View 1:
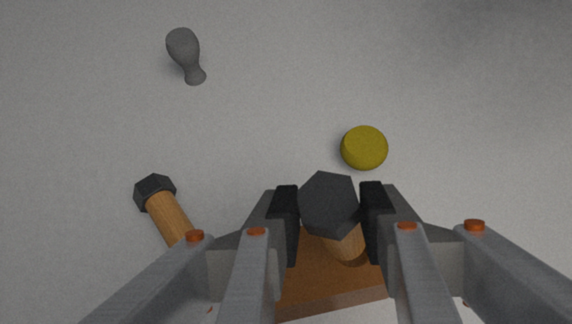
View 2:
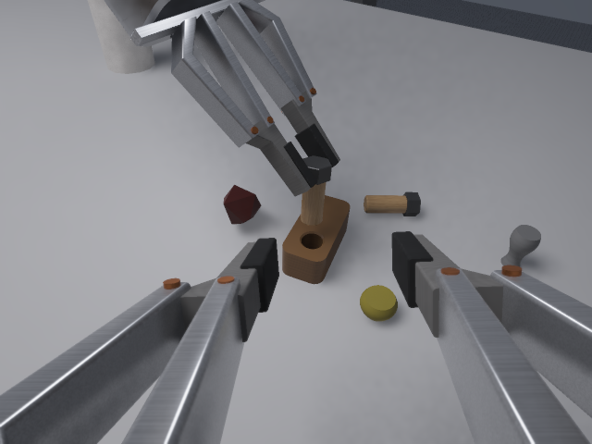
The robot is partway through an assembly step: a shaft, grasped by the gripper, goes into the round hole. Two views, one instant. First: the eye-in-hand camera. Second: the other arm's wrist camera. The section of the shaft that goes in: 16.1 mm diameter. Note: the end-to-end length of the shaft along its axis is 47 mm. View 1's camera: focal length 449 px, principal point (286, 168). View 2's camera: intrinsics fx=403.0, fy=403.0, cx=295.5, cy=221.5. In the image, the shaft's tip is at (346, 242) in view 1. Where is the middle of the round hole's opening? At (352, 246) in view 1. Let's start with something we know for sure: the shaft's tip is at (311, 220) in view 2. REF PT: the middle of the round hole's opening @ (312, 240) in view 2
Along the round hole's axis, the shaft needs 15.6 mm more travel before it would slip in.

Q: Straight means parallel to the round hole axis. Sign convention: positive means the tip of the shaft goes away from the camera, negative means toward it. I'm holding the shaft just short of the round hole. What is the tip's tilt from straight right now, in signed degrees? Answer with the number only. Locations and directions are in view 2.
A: -10
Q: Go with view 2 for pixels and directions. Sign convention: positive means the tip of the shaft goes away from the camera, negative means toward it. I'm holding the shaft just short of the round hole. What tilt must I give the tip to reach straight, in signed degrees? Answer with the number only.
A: 10
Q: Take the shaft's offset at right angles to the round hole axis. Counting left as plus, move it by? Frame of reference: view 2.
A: -1.9 mm
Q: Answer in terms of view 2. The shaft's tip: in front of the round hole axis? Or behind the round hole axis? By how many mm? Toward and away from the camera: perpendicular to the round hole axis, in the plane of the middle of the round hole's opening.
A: Behind, 4.7 mm
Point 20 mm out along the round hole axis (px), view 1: (353, 228)
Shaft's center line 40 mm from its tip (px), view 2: (315, 171)
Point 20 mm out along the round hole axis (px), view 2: (313, 220)
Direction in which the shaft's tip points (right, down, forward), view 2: [-0.05, 0.83, 0.55]
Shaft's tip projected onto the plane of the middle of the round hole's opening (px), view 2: (310, 235)
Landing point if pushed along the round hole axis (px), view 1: (346, 255)
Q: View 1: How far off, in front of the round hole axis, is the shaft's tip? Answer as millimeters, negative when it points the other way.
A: 4.2
